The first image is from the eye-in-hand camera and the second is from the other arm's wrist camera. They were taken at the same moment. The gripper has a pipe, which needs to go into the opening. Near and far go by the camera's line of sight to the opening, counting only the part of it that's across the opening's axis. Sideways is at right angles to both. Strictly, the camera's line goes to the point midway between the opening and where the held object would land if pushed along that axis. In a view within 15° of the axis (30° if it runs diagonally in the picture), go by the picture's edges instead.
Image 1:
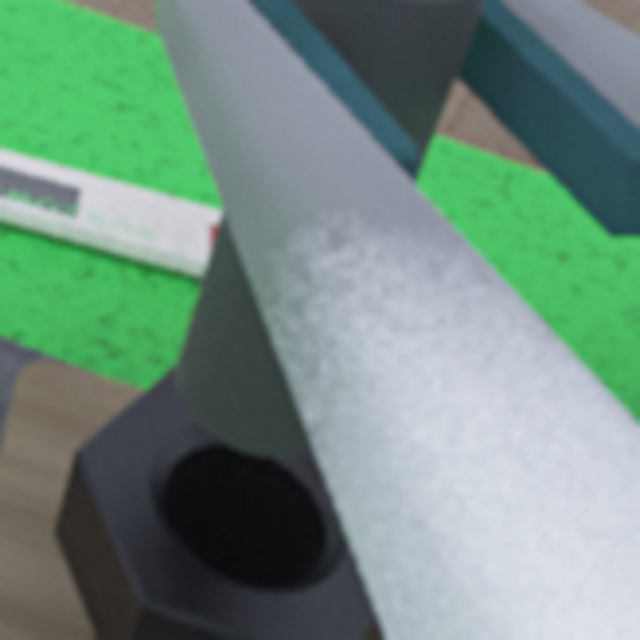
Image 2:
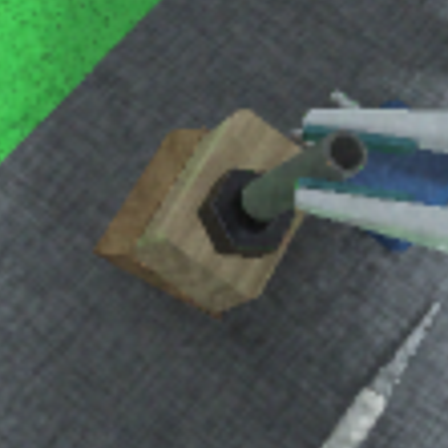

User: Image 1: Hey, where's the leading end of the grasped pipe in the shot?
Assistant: (252, 390)
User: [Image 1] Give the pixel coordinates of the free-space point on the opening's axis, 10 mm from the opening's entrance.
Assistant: (275, 423)
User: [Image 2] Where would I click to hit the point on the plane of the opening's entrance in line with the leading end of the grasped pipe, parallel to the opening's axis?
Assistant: (245, 209)
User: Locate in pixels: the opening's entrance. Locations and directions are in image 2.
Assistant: (255, 208)
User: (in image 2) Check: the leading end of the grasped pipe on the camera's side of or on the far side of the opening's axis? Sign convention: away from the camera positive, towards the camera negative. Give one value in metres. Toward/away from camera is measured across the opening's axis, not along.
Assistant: -0.003
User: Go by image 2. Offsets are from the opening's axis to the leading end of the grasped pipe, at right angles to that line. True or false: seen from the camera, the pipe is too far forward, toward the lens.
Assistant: True
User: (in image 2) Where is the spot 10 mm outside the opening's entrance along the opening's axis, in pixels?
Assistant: (271, 200)
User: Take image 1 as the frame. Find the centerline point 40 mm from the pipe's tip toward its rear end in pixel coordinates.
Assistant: (379, 3)
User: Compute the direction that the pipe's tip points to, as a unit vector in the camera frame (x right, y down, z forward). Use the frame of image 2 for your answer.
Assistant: [-0.29, 0.27, 0.92]
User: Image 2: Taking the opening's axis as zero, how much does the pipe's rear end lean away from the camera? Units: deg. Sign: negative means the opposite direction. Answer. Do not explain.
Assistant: 0
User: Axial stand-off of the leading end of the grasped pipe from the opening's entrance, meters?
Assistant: 0.010 m
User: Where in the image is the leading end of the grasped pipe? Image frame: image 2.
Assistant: (260, 200)
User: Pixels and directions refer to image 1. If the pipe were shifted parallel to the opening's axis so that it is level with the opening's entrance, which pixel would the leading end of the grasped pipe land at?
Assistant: (226, 469)
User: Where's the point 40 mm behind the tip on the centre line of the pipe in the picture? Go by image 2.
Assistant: (333, 159)
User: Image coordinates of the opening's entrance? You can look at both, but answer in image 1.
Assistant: (247, 503)
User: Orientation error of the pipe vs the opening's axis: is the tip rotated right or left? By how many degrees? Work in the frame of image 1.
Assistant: 0°
